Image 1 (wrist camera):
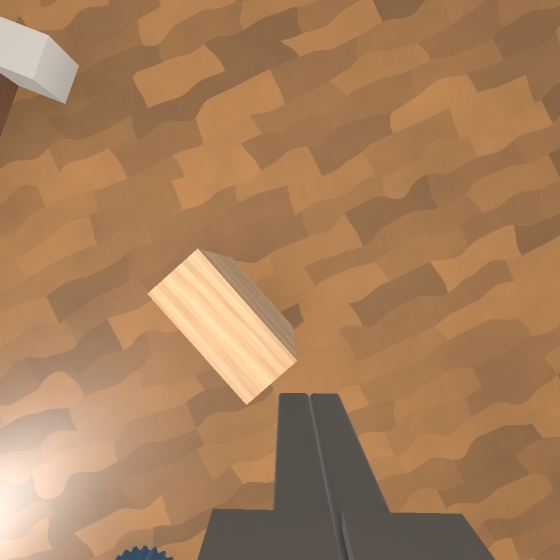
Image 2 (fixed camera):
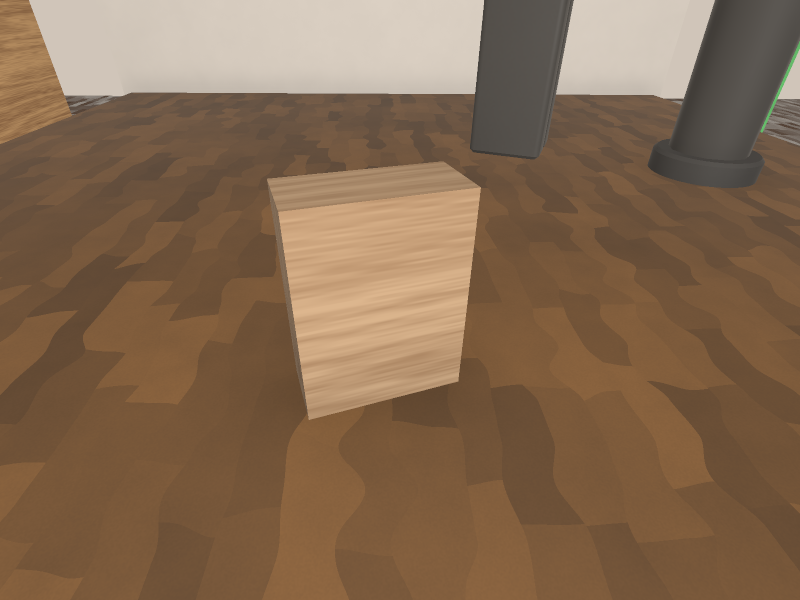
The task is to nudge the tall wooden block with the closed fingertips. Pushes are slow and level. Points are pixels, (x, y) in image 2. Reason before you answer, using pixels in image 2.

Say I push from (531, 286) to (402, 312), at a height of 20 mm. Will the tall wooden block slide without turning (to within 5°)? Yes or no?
Center of mass: (374, 293)
Looking along the push, its line passes 13 mm right of the center of mass.
Pushing on the right turns it counterclockwise.
Answer: No
